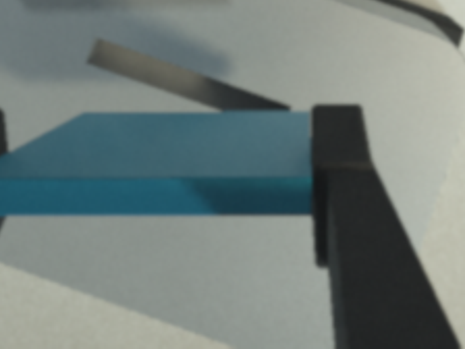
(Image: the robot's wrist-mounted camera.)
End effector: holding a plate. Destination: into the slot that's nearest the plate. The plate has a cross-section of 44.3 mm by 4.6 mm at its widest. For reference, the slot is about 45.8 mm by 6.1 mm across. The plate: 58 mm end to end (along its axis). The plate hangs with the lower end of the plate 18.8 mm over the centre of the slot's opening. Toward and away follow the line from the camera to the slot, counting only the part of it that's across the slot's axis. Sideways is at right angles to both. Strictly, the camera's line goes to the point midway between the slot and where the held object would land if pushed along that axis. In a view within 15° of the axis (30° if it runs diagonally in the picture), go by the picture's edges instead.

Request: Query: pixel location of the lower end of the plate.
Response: (195, 123)
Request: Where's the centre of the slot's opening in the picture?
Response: (188, 84)
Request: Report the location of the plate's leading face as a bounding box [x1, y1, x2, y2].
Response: [82, 111, 309, 136]
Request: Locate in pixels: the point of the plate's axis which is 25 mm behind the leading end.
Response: (175, 147)
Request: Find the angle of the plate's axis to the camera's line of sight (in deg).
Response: 11
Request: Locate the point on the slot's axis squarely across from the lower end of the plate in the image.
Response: (176, 108)
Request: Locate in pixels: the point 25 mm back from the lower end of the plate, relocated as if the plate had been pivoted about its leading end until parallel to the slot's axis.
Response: (178, 169)
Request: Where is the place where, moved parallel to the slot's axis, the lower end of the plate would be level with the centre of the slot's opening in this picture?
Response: (205, 97)
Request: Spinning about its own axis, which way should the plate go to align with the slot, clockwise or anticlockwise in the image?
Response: It should go clockwise.
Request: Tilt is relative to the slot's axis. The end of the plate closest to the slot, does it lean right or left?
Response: It leans right.
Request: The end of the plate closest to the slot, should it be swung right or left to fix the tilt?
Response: It should be swung left.
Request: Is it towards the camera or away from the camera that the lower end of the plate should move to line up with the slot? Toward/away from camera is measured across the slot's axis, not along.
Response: Towards
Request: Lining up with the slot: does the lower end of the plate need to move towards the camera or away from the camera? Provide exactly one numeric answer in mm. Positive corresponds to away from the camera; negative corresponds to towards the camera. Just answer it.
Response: -1.2
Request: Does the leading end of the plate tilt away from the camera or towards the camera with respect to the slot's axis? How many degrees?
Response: 7° away
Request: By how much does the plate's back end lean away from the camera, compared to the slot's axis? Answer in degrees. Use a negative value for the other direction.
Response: -7
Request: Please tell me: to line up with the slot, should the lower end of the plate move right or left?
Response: Left
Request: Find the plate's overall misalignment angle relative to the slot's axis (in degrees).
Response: 8
